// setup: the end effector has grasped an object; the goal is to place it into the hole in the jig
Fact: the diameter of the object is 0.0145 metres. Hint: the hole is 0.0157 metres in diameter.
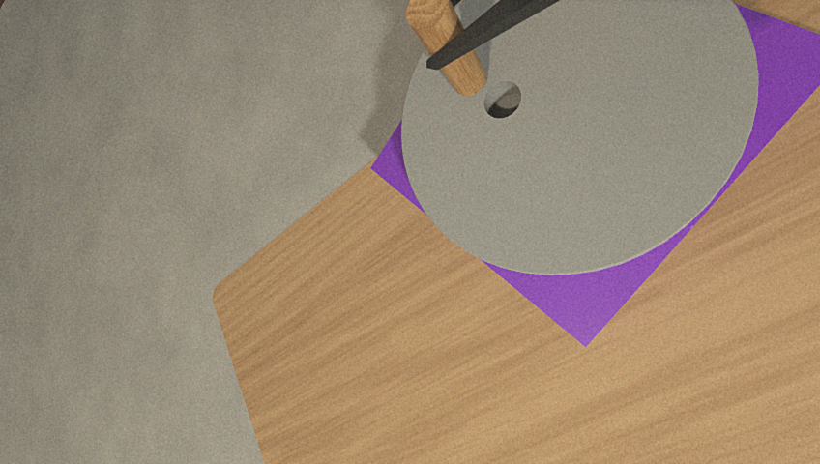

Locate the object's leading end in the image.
(469, 79)

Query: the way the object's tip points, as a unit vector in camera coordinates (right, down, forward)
[0.40, 0.13, 0.91]

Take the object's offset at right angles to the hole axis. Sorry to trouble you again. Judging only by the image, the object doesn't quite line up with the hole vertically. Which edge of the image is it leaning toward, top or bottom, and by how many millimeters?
Top, 10.3 mm

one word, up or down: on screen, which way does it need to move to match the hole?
down

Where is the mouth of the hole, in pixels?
(502, 99)

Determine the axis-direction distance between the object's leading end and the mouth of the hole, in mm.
3.2 mm

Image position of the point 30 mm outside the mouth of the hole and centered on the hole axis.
(478, 68)

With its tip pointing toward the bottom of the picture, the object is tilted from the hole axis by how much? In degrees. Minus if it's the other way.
2

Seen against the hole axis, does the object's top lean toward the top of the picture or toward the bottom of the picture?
up

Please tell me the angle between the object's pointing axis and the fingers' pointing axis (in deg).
54°

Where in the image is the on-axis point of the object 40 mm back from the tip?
(436, 24)

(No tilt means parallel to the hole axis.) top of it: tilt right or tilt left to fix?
left

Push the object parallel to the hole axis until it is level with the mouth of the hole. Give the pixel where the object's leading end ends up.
(471, 82)
